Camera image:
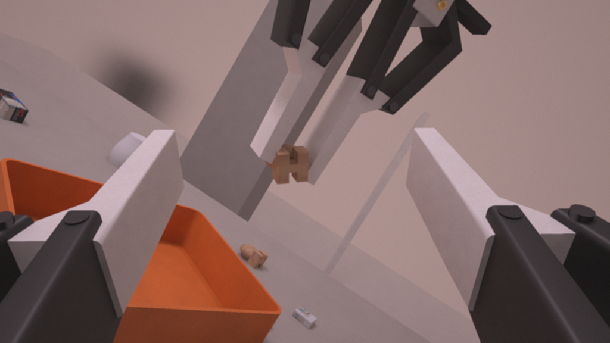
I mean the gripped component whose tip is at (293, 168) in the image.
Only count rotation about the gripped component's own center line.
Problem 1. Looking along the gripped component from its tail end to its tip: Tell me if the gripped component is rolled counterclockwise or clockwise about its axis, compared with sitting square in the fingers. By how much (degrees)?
Clockwise, 32°

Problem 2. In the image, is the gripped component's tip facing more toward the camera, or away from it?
Toward

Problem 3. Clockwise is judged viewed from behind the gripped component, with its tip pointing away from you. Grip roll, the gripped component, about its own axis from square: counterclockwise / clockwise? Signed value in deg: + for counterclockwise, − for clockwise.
-32
